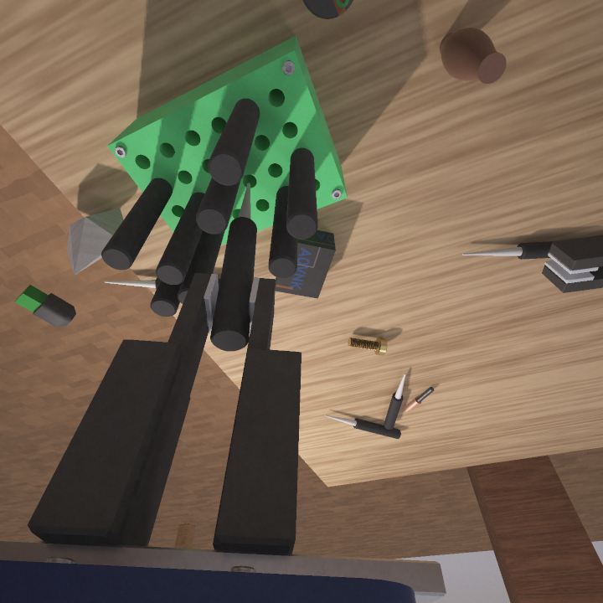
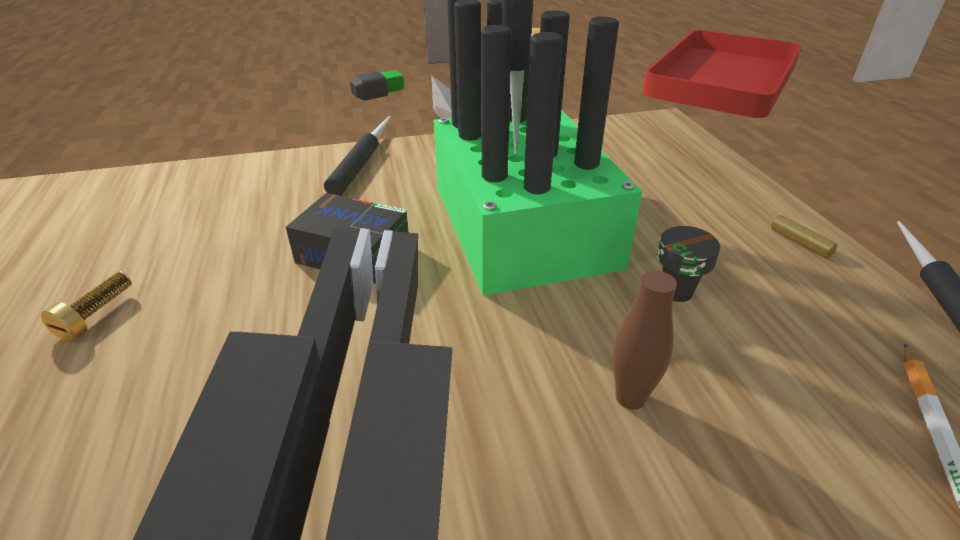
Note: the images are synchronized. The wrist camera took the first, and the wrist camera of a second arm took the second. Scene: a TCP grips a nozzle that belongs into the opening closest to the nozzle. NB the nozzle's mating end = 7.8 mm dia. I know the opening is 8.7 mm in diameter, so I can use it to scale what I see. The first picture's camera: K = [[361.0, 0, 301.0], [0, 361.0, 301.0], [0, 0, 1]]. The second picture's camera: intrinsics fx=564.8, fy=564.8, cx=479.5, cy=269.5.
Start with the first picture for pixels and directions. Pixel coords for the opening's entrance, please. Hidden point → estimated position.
(249, 181)

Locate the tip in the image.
(248, 183)

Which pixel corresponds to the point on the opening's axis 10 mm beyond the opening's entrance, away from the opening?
(247, 188)

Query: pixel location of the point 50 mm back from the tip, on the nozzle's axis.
(243, 229)

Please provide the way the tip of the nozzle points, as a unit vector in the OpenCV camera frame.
[-0.05, -0.70, 0.71]

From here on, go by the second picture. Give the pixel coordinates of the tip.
(516, 152)

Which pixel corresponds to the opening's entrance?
(515, 158)

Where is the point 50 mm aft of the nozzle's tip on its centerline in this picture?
(516, 62)

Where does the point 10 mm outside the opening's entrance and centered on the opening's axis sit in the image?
(516, 141)

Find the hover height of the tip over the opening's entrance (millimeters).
3.6 mm

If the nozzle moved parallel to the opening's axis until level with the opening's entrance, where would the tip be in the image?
(515, 158)

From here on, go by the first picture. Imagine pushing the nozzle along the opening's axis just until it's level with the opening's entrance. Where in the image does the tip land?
(249, 181)

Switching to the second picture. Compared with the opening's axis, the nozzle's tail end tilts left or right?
Left

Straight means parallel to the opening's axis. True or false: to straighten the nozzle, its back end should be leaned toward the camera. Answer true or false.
false

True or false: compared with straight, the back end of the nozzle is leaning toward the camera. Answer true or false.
true

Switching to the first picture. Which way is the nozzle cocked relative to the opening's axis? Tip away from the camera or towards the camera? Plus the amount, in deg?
0°

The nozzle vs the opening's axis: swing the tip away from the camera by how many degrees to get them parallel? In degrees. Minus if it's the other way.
0
